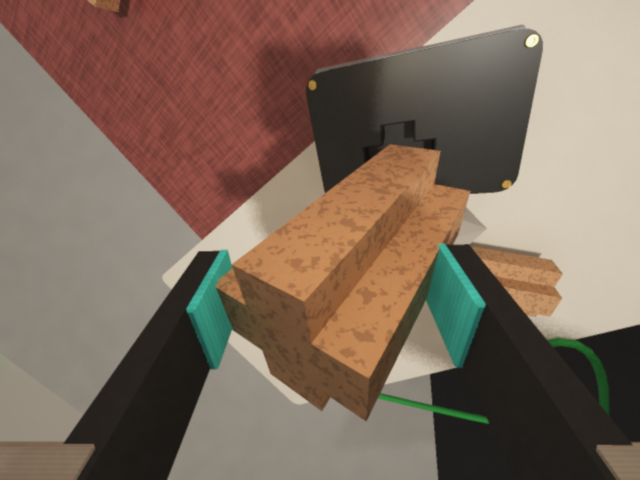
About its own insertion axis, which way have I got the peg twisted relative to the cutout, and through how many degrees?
Clockwise, through 8 degrees.
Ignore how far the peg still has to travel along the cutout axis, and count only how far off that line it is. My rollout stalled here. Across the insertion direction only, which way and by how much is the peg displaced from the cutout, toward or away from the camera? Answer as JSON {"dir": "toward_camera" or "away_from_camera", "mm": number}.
{"dir": "toward_camera", "mm": 8.4}
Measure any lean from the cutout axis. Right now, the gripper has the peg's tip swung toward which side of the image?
Right
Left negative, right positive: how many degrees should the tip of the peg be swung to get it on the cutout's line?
-21°
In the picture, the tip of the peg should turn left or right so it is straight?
left
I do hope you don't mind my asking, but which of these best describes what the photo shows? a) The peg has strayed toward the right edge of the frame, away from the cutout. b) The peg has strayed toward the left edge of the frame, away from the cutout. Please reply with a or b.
a
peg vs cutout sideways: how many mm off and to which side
4.6 mm, right
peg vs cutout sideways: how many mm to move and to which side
4.6 mm, left
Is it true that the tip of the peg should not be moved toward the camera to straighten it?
Yes
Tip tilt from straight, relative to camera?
2° toward the camera.
